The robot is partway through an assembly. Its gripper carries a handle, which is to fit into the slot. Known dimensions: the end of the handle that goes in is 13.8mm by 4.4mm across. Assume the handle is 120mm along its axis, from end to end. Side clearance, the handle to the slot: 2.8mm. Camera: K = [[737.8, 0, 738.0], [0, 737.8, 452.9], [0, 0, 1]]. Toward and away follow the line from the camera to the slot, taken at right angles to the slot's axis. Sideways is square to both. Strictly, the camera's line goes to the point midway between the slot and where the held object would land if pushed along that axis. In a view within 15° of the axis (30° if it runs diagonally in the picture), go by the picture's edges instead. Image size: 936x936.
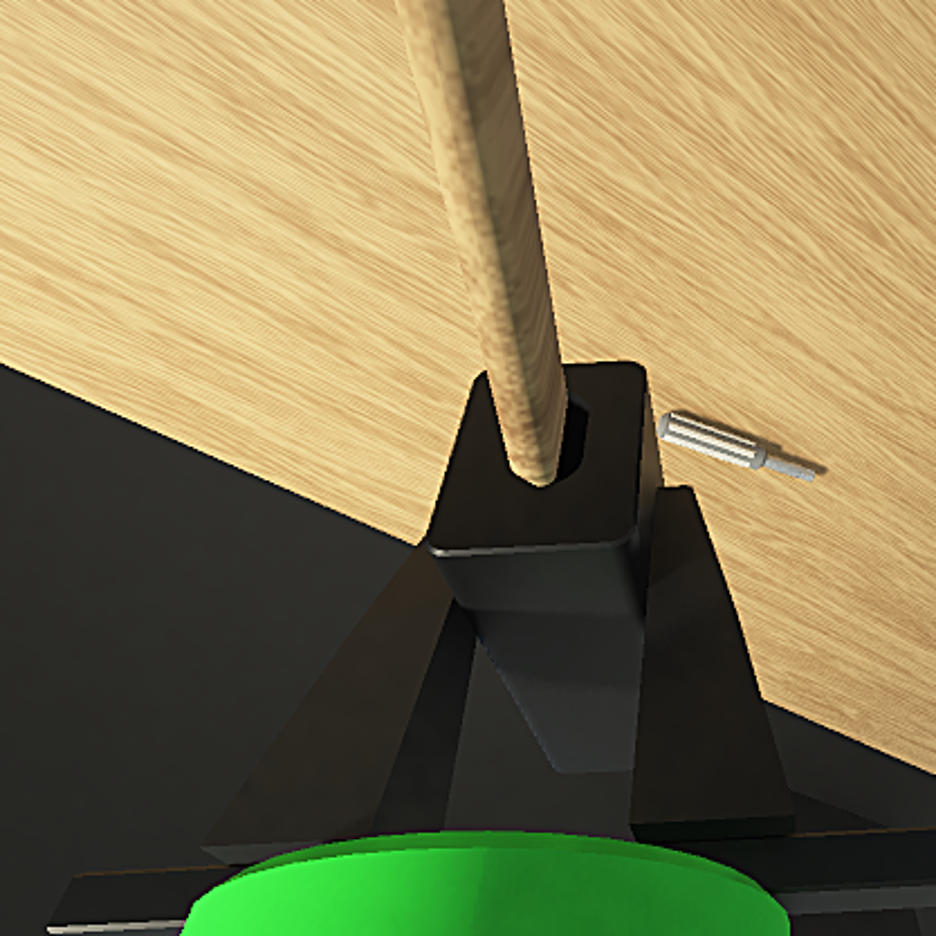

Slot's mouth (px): (552, 435)
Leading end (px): (546, 457)
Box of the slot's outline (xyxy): [513, 392, 589, 484]
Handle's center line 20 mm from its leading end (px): (512, 290)
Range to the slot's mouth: 11.4 cm
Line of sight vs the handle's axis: 47 degrees
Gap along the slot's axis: 22 mm
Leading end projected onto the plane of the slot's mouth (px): (584, 575)

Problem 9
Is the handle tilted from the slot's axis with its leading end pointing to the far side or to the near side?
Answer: Near side

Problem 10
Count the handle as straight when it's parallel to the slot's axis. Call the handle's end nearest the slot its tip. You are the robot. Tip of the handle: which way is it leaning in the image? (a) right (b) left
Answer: b

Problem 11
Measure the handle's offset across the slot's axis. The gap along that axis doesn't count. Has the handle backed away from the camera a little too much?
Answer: No

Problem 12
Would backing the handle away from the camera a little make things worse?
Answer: No
